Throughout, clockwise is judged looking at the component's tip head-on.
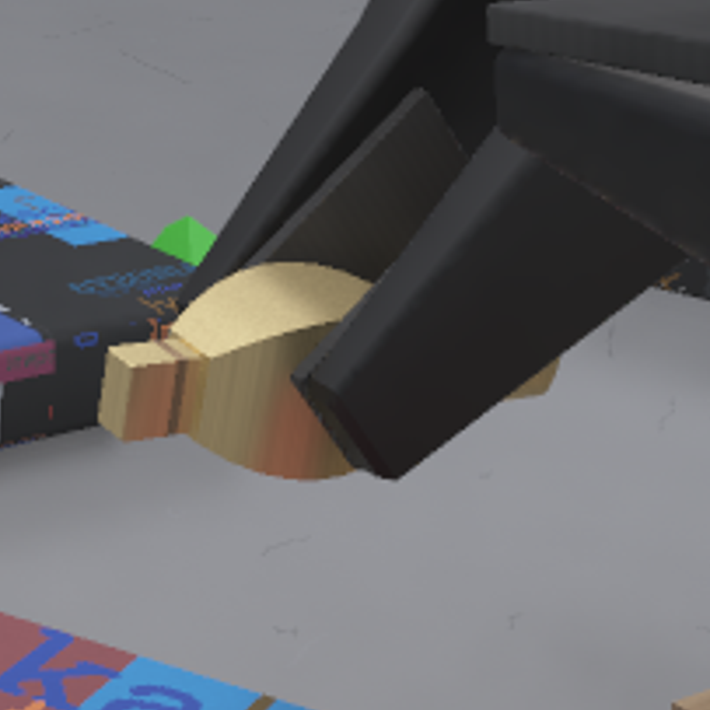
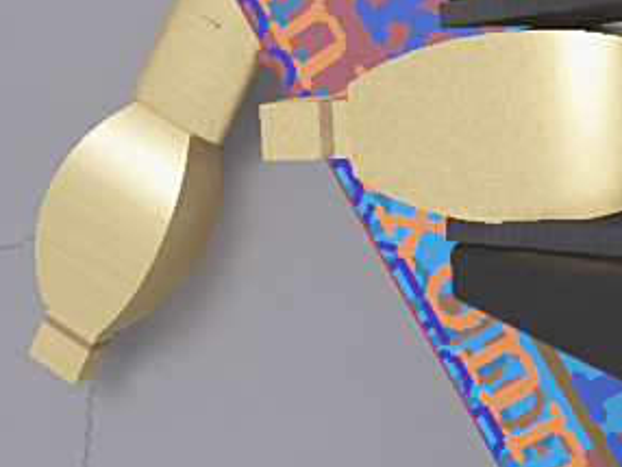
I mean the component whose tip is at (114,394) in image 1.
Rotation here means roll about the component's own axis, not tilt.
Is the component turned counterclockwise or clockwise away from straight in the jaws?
clockwise
